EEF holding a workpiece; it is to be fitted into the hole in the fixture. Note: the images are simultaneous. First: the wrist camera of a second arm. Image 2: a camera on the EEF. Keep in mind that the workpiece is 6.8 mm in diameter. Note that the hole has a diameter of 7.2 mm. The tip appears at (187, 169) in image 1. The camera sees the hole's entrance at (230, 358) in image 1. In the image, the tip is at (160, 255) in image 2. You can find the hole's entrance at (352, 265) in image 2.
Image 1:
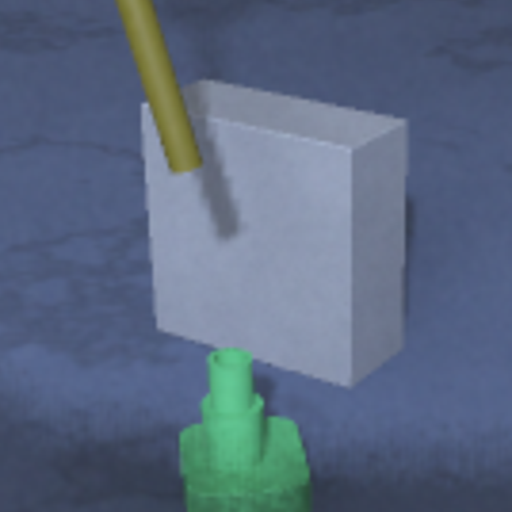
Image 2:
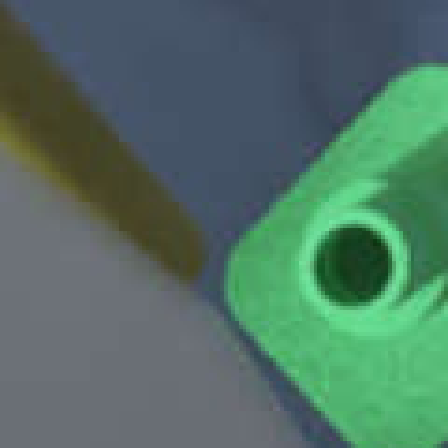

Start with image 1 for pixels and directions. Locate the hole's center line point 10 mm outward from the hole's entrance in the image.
(228, 316)
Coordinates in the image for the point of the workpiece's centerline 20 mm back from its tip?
(156, 71)
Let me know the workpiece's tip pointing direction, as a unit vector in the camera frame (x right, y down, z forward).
[0.25, 0.91, 0.33]
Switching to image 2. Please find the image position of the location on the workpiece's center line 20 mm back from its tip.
(85, 177)
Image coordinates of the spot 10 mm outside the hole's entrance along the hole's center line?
(332, 273)
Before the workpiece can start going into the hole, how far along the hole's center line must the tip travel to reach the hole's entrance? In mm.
44.6 mm
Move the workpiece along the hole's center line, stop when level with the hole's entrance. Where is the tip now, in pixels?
(283, 224)
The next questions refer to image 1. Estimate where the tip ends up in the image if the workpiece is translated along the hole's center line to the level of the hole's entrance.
(198, 364)
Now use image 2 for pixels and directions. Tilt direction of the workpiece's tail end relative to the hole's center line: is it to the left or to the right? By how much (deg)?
2° left
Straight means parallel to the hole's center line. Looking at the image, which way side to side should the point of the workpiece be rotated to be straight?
Left
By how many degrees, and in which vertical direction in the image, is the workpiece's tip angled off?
18° down
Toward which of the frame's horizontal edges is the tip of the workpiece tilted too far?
Toward the bottom edge
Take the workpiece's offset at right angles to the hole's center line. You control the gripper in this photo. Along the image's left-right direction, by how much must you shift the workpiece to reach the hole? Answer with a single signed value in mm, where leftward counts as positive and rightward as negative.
-6.3 mm
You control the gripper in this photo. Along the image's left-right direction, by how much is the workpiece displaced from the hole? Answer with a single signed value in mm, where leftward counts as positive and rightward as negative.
+6.3 mm
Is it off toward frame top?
Yes
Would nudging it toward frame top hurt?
Yes
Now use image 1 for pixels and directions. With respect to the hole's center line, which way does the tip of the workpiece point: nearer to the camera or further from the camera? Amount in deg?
11° nearer
